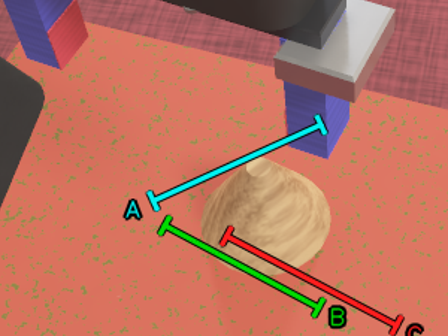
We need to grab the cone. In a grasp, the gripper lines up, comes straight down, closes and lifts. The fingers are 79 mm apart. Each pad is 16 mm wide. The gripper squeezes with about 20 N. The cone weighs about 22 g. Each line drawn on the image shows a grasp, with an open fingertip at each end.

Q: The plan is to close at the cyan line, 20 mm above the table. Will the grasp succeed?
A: No
